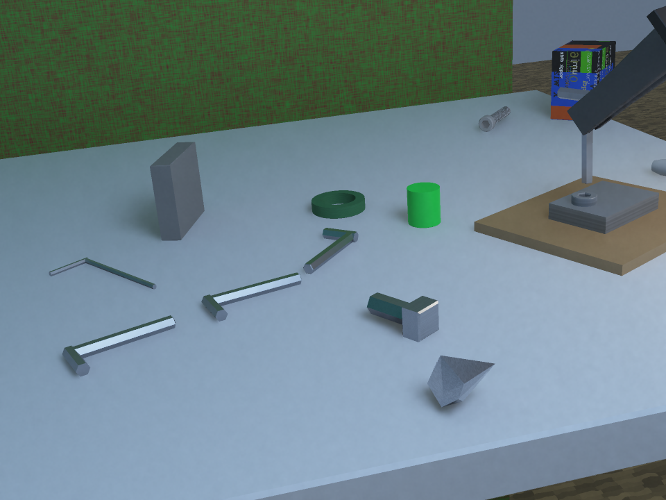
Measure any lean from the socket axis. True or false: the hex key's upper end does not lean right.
true

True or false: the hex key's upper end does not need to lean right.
false

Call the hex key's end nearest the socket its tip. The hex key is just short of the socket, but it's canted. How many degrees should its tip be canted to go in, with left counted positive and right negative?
+2°

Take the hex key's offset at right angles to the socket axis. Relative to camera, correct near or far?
Near

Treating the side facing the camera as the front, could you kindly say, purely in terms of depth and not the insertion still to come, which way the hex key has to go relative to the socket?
Toward the front

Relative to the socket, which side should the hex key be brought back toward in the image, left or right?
Left
